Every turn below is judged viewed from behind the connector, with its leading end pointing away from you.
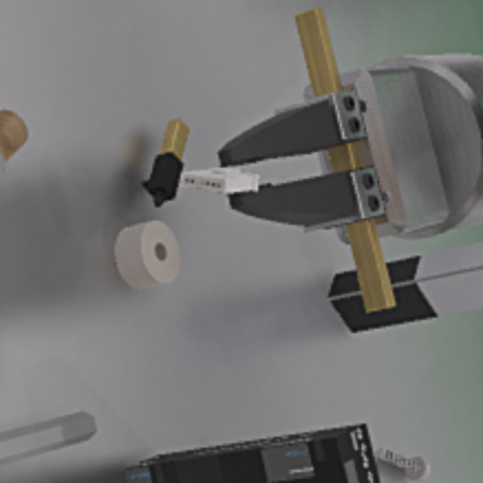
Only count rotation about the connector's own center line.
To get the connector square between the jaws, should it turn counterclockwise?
No
